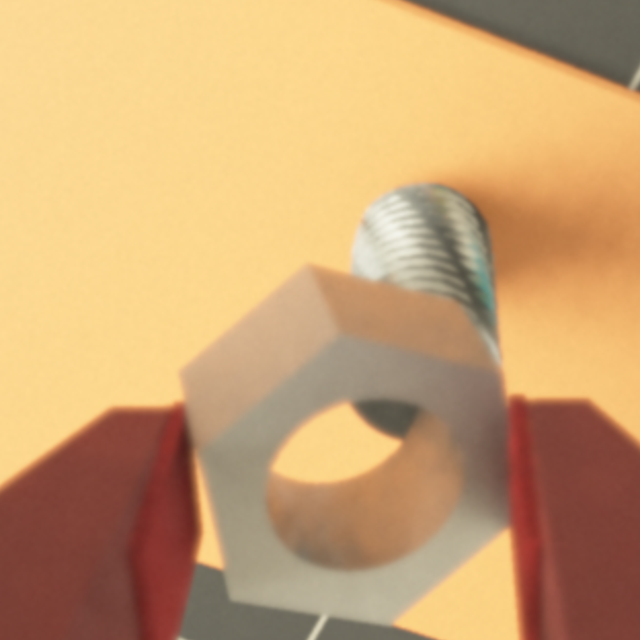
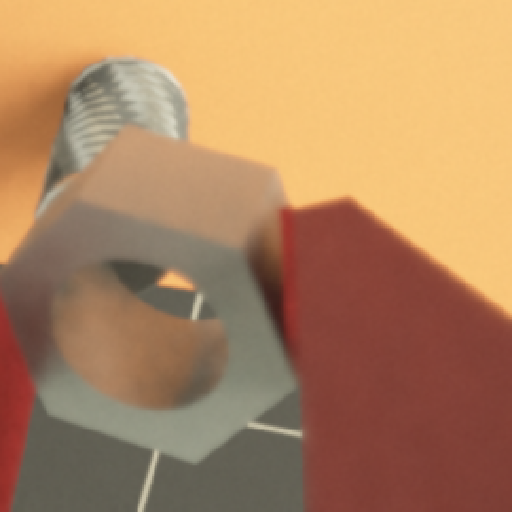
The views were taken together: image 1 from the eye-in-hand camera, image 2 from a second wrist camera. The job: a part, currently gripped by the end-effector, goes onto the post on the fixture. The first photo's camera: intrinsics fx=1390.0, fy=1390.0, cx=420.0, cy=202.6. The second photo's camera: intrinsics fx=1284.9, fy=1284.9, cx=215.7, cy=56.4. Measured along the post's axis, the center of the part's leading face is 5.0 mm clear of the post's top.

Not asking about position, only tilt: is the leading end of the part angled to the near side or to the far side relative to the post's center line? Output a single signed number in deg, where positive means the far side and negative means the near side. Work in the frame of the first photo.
1
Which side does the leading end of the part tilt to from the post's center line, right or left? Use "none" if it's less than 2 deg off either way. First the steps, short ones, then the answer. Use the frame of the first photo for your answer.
Leading end at (332, 404)
10 mm back along its center line: (356, 463)
If it were straight, that would be at (324, 466)
The difference has a component of 31.9 px right
At about 11.81 px/mm, that's 31.9 / 11.81 = 2.7 mm
Its rear end leans asin(2.7 / 10) = 16° that way, so its leading end points left
Answer: left
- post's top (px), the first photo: (421, 377)
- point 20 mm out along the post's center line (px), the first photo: (420, 503)
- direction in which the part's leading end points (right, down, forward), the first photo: [-0.27, -0.38, 0.89]
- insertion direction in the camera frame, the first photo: [0.01, -0.39, 0.92]
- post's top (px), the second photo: (107, 239)
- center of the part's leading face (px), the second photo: (182, 251)
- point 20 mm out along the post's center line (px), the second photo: (88, 357)
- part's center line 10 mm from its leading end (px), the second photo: (150, 312)
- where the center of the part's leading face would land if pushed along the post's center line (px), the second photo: (184, 225)
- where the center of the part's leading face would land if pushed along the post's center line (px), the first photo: (335, 376)
